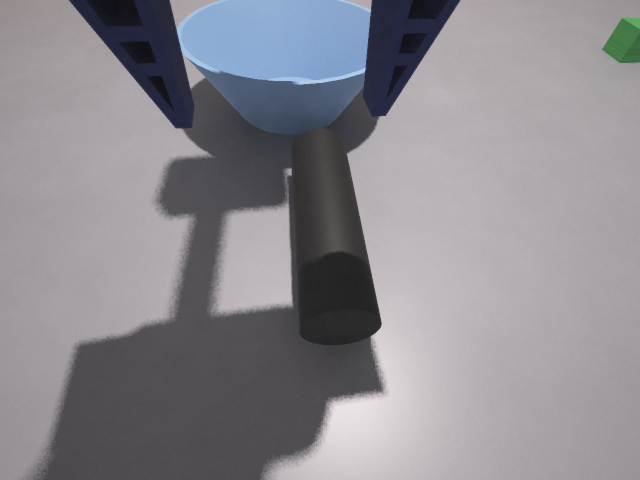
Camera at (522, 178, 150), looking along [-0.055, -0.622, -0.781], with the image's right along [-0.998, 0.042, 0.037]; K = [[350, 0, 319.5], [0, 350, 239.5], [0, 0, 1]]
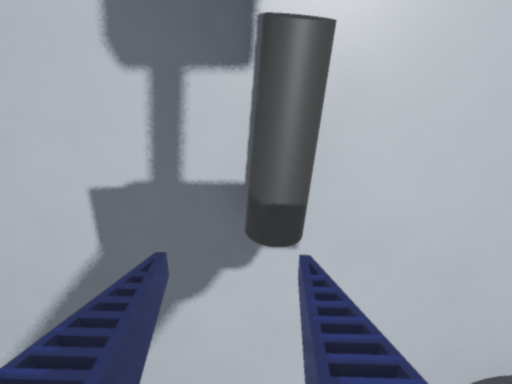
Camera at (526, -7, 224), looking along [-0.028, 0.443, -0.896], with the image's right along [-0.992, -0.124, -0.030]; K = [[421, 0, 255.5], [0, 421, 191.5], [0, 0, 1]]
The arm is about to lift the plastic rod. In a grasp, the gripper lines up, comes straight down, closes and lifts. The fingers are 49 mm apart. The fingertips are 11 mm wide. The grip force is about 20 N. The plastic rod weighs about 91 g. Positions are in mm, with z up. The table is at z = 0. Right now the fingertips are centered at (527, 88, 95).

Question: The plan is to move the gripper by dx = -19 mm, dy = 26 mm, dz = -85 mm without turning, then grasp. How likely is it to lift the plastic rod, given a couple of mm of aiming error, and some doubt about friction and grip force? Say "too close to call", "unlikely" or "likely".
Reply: likely
